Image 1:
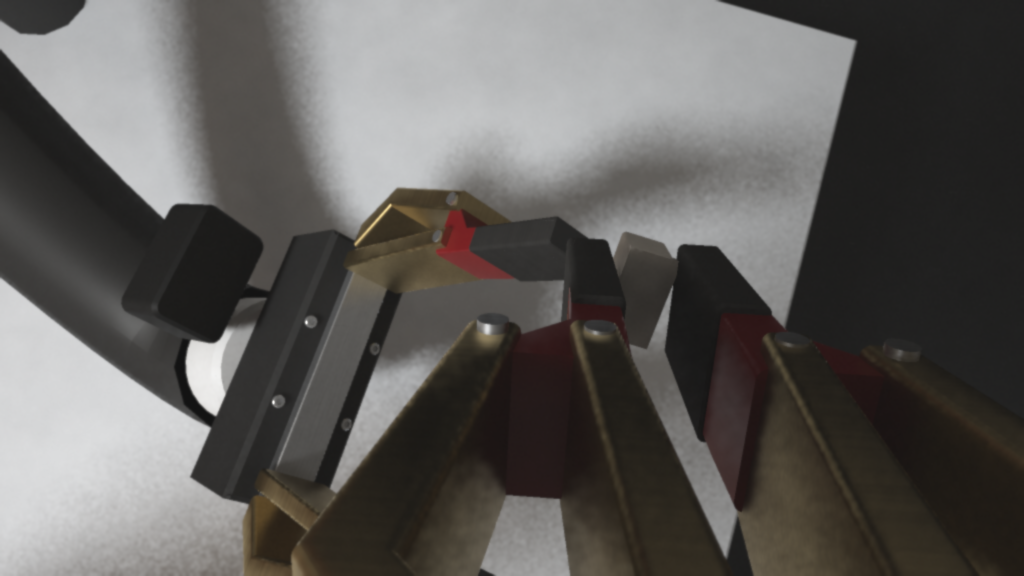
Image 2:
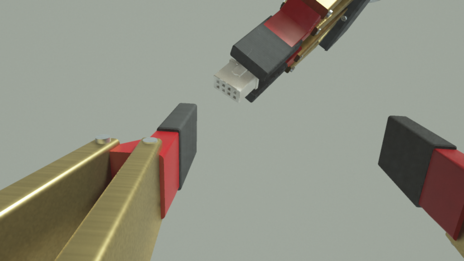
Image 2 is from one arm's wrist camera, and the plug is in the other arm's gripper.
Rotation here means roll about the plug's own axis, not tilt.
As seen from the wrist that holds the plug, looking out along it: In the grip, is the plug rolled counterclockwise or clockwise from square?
clockwise

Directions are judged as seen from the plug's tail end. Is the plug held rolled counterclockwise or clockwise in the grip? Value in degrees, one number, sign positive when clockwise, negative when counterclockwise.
14.0
